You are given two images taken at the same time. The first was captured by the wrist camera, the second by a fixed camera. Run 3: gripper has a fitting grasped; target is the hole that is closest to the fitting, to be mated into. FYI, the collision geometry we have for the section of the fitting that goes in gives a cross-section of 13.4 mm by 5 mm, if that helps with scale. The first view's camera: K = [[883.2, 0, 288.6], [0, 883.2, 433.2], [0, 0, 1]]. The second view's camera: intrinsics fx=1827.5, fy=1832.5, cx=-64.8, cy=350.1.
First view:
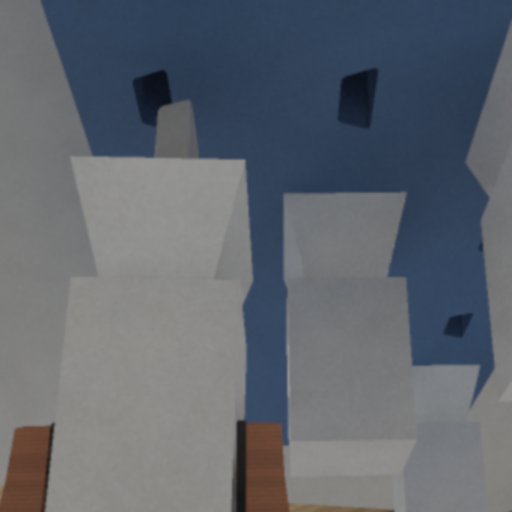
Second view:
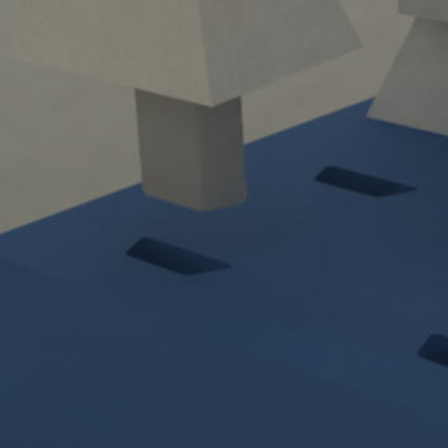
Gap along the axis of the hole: 5.7 mm
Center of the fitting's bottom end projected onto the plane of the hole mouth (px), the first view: (179, 96)
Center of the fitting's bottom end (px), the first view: (179, 128)
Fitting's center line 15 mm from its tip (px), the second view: (178, 63)
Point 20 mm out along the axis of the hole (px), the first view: (150, 218)
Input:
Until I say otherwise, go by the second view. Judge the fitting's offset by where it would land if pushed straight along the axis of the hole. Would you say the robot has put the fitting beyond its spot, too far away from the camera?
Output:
Yes
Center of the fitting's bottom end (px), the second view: (187, 195)
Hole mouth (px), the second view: (171, 257)
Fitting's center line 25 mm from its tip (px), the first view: (168, 281)
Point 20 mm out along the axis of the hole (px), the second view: (164, 79)
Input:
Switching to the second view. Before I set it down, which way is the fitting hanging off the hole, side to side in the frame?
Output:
Right
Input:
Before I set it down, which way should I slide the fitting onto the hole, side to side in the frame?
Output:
Left
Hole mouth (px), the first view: (154, 102)
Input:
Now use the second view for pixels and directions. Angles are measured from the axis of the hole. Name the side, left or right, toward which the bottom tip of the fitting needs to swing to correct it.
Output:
left
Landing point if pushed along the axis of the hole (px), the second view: (189, 244)
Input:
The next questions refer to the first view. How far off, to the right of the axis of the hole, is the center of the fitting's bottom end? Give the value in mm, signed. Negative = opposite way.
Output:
3.7
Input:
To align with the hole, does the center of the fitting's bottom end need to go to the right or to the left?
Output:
Left
